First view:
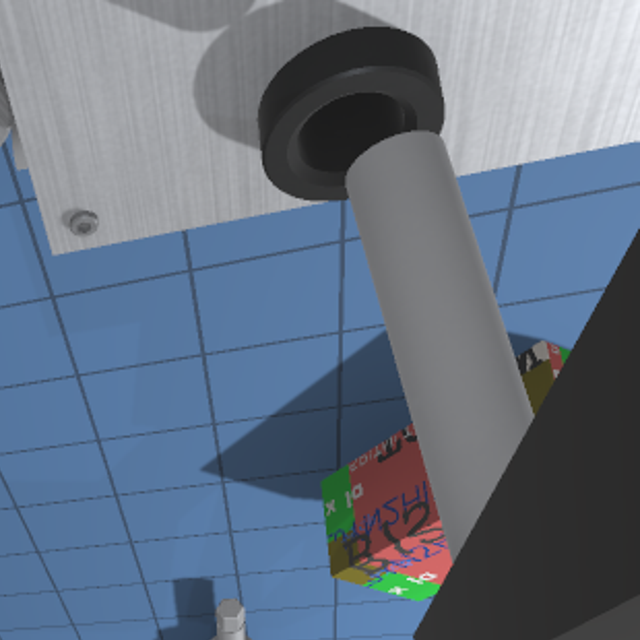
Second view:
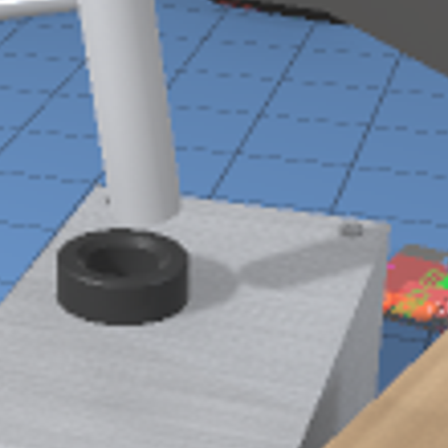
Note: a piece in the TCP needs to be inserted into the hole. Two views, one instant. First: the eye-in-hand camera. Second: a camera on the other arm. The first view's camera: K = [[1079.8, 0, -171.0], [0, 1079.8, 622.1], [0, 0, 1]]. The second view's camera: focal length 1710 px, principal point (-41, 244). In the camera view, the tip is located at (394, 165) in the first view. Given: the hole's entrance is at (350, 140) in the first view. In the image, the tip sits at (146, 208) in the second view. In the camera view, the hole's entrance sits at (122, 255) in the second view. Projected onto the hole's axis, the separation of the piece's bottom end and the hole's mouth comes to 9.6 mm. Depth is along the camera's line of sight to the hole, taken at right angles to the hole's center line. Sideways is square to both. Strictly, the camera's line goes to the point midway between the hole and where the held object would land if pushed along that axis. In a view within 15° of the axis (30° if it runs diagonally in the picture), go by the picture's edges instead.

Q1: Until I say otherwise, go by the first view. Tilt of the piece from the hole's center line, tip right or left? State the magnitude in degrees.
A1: 6° left

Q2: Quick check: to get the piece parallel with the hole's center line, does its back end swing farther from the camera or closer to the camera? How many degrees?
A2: 8° closer

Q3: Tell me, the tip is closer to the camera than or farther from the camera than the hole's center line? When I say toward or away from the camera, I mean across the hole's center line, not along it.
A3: Closer

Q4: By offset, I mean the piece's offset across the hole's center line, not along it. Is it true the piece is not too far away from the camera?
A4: Yes
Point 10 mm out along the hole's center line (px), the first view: (359, 204)
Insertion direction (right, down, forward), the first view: [0.09, -0.91, 0.40]
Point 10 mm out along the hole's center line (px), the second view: (123, 193)
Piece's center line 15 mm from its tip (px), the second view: (132, 115)
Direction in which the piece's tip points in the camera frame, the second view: [0.18, 0.86, 0.48]
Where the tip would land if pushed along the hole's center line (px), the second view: (145, 268)
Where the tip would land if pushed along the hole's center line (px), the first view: (384, 104)

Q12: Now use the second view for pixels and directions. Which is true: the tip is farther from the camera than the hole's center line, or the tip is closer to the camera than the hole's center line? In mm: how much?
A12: 4.4 mm closer
